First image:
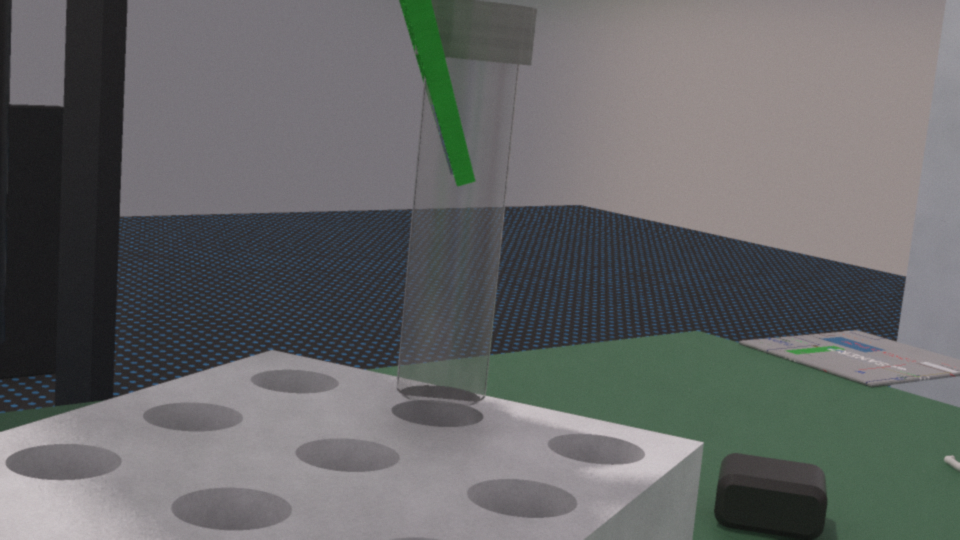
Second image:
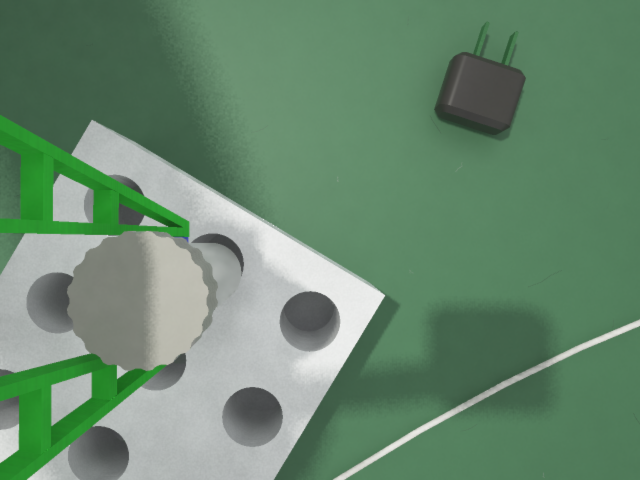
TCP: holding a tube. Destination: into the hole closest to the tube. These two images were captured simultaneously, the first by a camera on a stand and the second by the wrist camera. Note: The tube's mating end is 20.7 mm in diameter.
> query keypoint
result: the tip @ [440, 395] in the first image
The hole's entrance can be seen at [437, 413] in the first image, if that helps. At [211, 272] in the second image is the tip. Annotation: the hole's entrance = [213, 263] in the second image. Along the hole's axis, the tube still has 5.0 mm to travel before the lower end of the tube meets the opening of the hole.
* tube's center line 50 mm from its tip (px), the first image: [461, 179]
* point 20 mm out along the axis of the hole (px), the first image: [444, 329]
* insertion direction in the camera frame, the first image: [-0.08, 0.98, 0.18]
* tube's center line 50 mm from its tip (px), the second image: [181, 284]
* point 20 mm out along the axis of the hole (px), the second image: [202, 267]
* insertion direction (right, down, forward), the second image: [-0.02, -0.03, 1.00]
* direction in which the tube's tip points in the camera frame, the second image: [-0.04, -0.01, 1.00]
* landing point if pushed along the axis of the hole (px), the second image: [213, 271]
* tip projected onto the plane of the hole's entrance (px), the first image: [438, 416]
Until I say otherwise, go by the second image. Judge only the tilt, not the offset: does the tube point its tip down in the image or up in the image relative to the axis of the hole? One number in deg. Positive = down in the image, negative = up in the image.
1
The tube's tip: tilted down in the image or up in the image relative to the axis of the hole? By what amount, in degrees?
down, 1°
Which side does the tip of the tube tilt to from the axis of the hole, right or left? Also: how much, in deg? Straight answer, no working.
left, 1°
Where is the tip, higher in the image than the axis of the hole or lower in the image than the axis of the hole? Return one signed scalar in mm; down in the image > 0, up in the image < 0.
2.8
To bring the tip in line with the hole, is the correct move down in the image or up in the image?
up
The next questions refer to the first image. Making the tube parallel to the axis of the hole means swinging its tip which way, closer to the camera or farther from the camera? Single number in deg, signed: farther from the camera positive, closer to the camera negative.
1
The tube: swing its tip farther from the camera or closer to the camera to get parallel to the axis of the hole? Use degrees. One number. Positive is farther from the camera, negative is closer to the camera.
1
